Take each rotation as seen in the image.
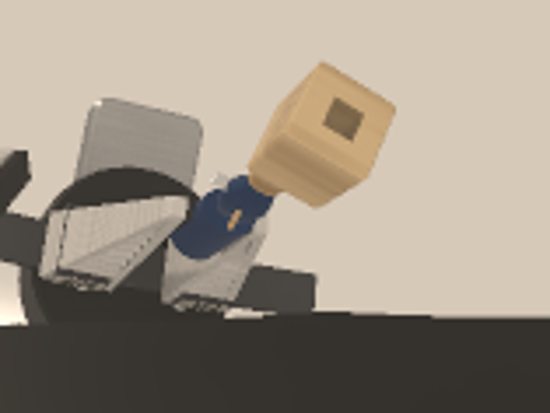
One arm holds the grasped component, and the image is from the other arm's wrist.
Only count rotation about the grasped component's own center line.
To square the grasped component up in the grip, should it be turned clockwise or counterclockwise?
counterclockwise
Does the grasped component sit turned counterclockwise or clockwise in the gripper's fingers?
clockwise
